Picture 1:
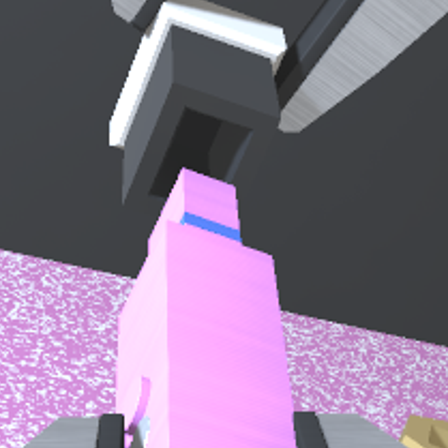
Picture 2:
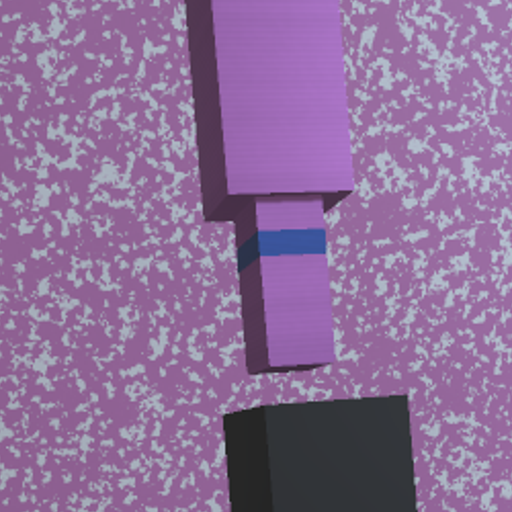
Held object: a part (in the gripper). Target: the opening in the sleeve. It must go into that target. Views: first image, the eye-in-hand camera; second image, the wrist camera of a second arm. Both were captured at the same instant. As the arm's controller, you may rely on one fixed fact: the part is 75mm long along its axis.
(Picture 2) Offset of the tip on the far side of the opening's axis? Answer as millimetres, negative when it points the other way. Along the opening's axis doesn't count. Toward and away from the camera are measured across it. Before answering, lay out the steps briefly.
Picture 2: tip at (290, 368), opening at (310, 405)
Picture 1: tip at (191, 211), opening at (200, 163)
Let g be the gap along the axis, d the offset away from picture 2's camera, and s the offset to the right in picture 2
s ≈ -1.6 mm
In picture 2 it looks 3.5 mm out along the axis: 1.0 g - 0.03 d = 3.5
In picture 1 it looks 5.2 mm out along the axis: 0.48 g + 0.67 d - 0.57 s = 5.2
Solving: g = 3.6 mm, d = 3.8 mm
Answer: 3.8
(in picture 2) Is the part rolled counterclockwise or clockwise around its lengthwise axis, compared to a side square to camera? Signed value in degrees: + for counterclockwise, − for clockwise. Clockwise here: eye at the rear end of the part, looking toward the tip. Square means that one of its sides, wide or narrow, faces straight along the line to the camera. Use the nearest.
14
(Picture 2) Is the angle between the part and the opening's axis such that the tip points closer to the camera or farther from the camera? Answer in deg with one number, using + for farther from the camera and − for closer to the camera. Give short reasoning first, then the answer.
Tip at (290, 368)
30 mm back along its center line: (262, 45)
If it were straight, that would be at (262, 45)
The difference has a component of 0.0 px closer to the camera
At about 3.46 px/mm, that's 0.0 / 3.46 = 0.0 mm
Its rear end leans asin(0.0 / 30) = 0° that way
Answer: 0
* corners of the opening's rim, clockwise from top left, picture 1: (186, 109), (250, 131), (212, 215), (150, 195)
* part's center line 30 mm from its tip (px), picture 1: (198, 377)
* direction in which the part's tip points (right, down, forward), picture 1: [-0.03, -0.56, 0.83]
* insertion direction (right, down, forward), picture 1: [-0.03, -0.56, 0.83]
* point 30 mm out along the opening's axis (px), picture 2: (281, 70)
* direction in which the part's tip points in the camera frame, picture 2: [0.08, 1.00, 0.02]
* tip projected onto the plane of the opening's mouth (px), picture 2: (293, 407)
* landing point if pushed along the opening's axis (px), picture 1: (190, 195)
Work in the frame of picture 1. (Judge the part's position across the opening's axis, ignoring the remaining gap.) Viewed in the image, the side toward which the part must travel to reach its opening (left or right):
Right
